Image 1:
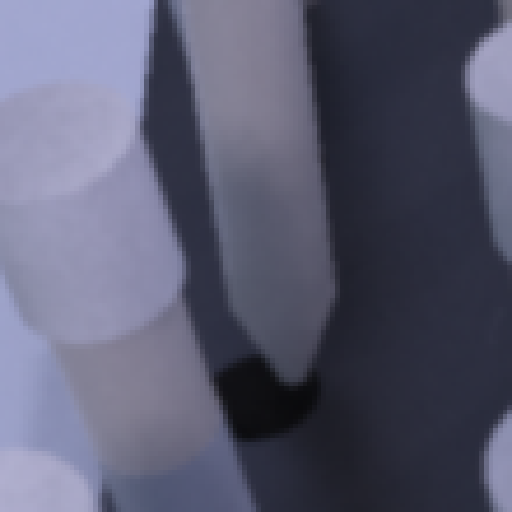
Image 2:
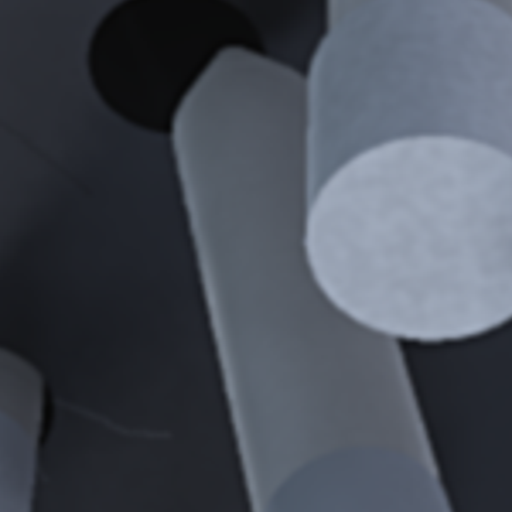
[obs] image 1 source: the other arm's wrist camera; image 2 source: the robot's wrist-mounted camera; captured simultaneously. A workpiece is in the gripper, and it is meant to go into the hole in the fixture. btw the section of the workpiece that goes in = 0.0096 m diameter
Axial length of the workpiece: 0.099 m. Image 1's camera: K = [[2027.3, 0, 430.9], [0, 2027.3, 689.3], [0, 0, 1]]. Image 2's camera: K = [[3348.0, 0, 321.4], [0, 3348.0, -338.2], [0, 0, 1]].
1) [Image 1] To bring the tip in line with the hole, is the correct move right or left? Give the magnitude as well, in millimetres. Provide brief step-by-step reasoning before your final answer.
Tip at (293,375), hole at (260,396)
Gap along the axis ≈ 0.4 mm
Pushed straight in, it lands at (294,378)
Its miss has a component of 37.4 px right
Scale that way ≈ 10.72 px/mm
Offset = 37.4 / 10.72 = 3.5 mm
Final answer: 3.5 mm left

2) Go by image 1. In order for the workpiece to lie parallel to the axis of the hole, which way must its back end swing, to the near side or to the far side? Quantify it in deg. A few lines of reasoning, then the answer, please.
Tip at (293,375)
30 mm back along its center line: (251,76)
If it were straight, that would be at (216,114)
The difference has a component of 31.3 px to the far side
At about 7.34 px/mm, that's 31.3 / 7.34 = 4.3 mm
Its back end leans asin(4.3 / 30) = 8° that way, so its tip points to the near side
Final answer: 8° to the near side

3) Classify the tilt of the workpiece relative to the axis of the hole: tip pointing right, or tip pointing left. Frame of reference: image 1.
left
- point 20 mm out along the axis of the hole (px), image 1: (208,231)
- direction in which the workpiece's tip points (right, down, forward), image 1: [0.07, 0.72, 0.69]
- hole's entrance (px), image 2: (176,61)
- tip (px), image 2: (233,63)
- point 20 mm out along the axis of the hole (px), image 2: (161,257)
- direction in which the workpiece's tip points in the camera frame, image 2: [-0.15, -0.37, 0.92]
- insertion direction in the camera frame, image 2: [0.01, -0.47, 0.88]
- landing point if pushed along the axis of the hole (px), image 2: (233,60)
